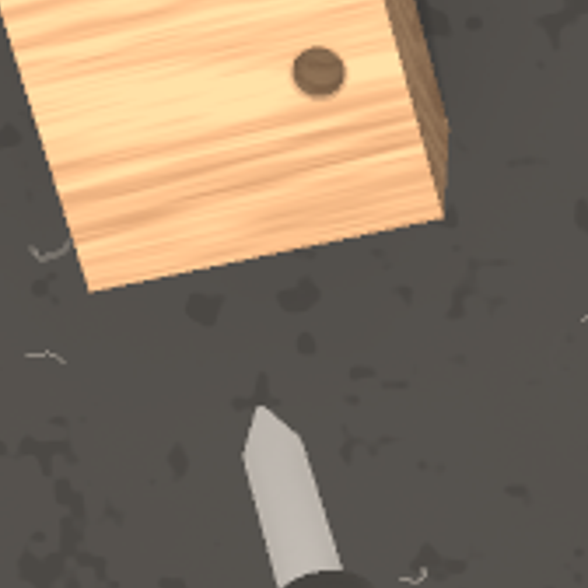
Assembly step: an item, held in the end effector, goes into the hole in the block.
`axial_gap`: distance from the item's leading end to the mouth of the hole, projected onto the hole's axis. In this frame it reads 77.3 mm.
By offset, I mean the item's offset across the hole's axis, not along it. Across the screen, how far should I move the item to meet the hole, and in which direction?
1 mm to the left
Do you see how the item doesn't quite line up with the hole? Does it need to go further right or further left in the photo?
It needs to go further left.
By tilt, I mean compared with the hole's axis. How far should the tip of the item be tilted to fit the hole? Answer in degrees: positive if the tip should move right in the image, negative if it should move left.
+13°
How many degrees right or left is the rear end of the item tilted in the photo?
13° right.
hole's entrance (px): (318, 73)
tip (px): (260, 409)
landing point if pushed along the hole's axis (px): (323, 76)
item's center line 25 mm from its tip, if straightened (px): (231, 566)
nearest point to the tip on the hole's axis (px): (254, 405)
